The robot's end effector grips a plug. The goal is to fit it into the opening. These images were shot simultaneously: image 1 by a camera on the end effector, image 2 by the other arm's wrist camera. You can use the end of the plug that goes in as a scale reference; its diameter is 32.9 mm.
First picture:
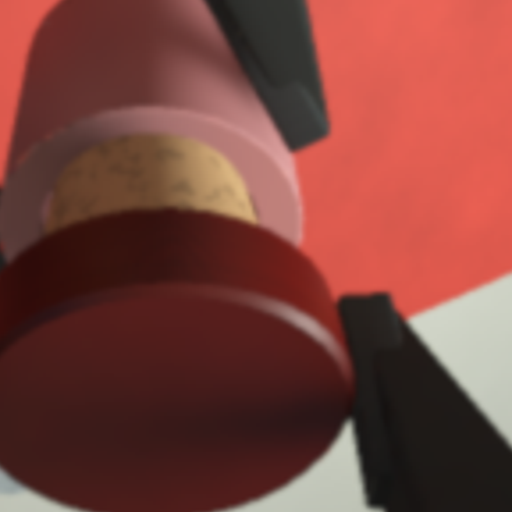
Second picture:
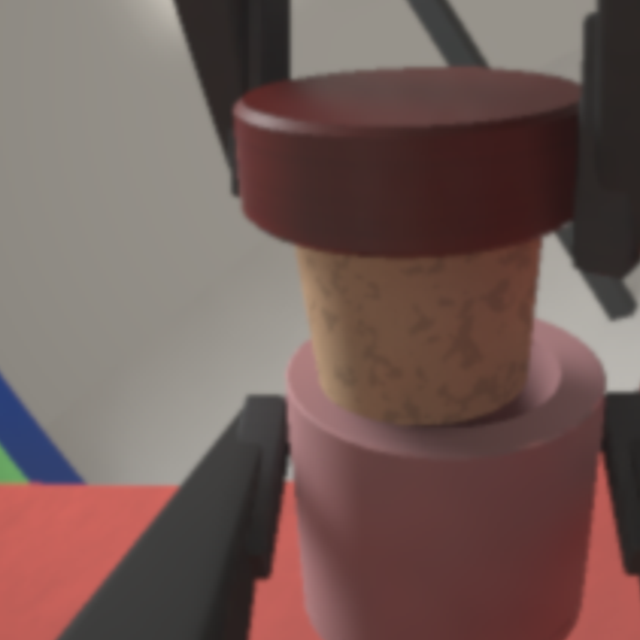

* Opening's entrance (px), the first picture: (149, 233)
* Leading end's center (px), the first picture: (149, 211)
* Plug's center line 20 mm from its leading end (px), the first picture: (155, 307)
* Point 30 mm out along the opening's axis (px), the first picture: (148, 381)
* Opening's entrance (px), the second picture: (446, 368)
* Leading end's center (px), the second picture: (423, 372)
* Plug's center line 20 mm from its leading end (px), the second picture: (418, 239)
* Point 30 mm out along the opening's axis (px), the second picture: (448, 173)
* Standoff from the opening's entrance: 2 mm
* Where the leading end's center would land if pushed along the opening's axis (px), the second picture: (423, 386)
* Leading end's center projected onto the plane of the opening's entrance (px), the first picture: (149, 202)
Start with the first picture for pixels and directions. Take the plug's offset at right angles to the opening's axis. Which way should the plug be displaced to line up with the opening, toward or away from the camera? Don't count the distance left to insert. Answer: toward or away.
away
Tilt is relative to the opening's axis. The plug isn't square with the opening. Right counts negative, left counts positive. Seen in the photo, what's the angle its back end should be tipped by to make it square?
2°
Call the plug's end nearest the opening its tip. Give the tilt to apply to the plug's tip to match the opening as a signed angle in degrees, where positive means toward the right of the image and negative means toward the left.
+2°
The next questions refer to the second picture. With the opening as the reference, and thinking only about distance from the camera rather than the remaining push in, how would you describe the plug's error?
Closer to the camera than the target
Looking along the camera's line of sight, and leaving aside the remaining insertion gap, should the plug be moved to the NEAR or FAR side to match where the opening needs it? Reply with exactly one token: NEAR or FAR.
FAR
